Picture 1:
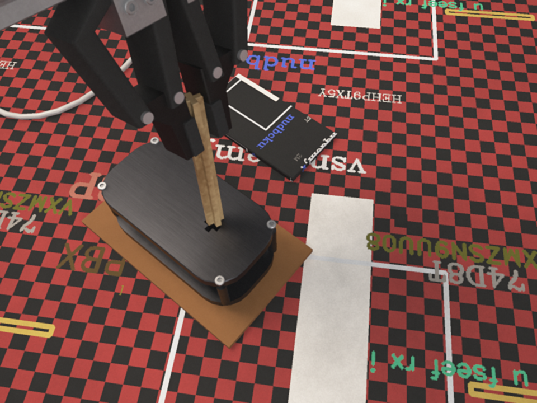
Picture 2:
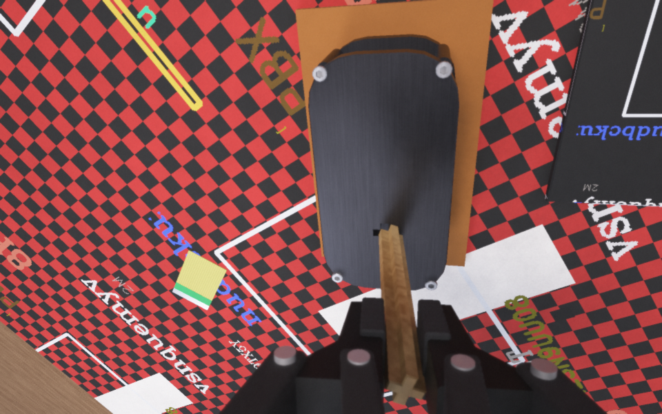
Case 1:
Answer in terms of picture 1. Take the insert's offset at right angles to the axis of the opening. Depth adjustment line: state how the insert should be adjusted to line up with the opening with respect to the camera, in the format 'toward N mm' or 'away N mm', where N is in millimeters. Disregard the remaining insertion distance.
toward 1 mm
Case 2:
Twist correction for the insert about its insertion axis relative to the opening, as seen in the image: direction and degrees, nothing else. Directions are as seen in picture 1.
counterclockwise 20°
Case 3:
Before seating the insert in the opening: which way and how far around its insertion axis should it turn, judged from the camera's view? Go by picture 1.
counterclockwise 20°
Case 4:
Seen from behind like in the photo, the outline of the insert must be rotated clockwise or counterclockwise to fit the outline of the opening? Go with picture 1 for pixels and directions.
counterclockwise
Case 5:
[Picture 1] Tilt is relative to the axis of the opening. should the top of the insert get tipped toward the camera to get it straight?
yes
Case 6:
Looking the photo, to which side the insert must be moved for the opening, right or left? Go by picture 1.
Left
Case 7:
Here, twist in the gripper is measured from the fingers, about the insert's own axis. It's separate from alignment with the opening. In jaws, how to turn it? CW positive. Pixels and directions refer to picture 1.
-18°
